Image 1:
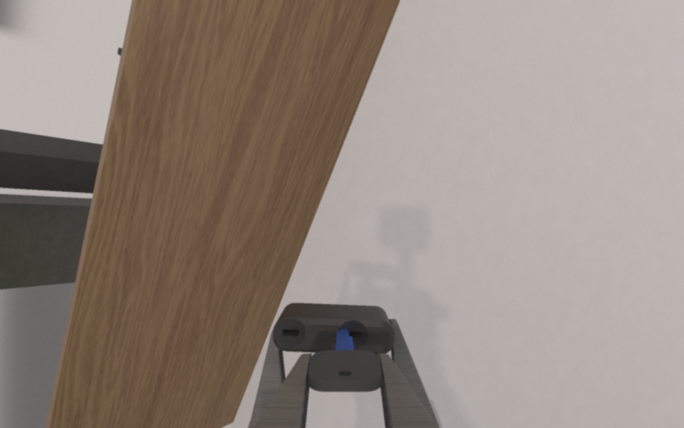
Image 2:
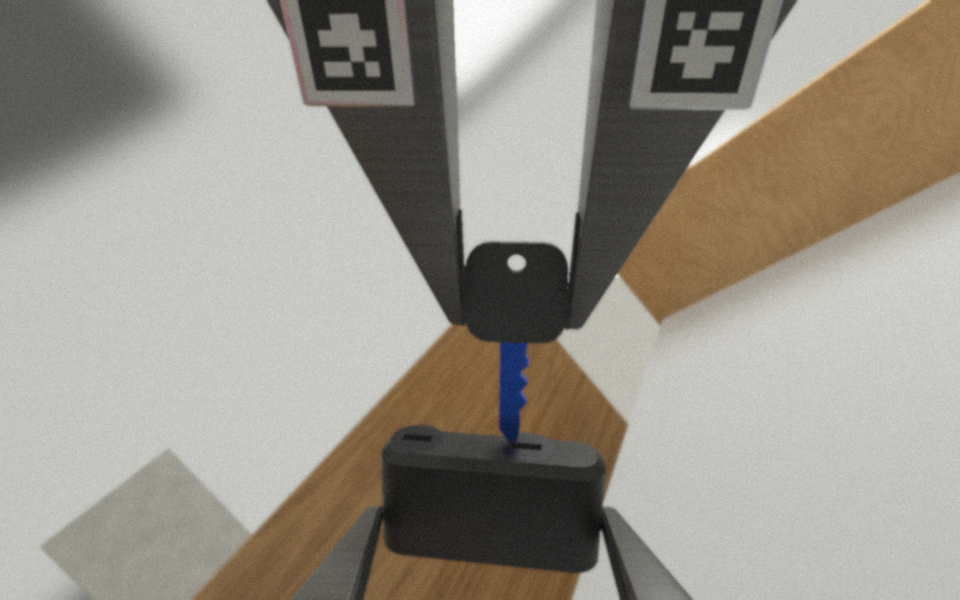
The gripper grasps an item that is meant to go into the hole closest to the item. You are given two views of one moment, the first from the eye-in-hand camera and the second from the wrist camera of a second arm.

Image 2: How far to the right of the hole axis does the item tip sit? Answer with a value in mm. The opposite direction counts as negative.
-3
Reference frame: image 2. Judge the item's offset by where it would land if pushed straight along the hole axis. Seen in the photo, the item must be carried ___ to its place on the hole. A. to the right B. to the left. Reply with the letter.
A
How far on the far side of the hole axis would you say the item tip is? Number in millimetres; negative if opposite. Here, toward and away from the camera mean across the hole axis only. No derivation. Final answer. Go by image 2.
2
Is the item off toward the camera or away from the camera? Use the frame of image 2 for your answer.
away from the camera
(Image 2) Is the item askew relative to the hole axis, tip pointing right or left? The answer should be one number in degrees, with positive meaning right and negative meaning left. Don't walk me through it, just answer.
0.6
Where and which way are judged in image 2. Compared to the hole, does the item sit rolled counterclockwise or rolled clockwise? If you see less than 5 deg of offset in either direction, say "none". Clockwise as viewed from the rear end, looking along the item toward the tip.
none
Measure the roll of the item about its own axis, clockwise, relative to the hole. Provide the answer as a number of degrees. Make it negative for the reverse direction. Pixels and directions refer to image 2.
-2.3
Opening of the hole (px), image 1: (352, 335)
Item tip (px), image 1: (344, 331)
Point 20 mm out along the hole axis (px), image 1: (354, 354)
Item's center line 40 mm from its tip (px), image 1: (344, 374)
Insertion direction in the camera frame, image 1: [-0.01, 0.01, 1.00]
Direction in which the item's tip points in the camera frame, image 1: [0.00, 0.02, 1.00]
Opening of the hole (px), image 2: (526, 446)
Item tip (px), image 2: (512, 438)
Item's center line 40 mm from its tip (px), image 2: (516, 274)
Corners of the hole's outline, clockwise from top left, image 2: (512, 442), (541, 444), (541, 450), (511, 448)
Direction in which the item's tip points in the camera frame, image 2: [-0.01, 0.98, 0.22]
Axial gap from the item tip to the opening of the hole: 1 mm
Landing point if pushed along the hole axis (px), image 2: (512, 441)
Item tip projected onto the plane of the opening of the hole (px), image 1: (344, 331)
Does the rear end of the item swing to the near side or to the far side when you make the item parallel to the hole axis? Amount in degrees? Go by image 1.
Far side, 0.5 deg
